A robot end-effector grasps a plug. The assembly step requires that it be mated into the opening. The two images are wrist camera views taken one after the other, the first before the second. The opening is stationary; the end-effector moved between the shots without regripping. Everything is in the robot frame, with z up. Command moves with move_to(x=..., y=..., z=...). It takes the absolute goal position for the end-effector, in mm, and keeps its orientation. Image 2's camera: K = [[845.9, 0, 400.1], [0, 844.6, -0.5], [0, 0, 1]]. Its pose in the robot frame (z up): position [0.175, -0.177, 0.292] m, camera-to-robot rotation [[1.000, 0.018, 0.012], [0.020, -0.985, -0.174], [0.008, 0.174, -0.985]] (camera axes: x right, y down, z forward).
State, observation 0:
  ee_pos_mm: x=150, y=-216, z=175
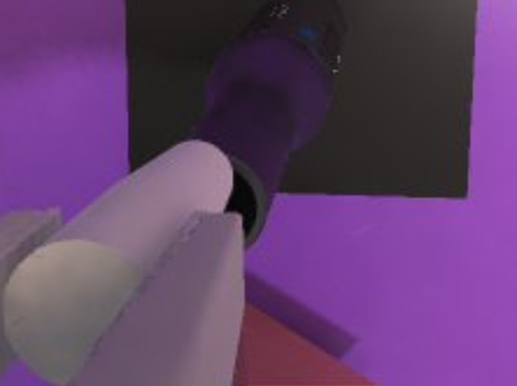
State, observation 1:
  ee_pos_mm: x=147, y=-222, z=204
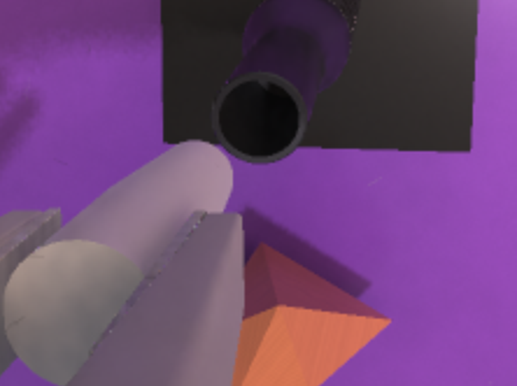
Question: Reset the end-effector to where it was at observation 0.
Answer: move_to(x=150, y=-216, z=175)
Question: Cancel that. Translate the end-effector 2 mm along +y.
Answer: move_to(x=147, y=-220, z=204)
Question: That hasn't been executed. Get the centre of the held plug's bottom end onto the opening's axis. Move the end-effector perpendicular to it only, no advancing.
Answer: move_to(x=150, y=-226, z=204)
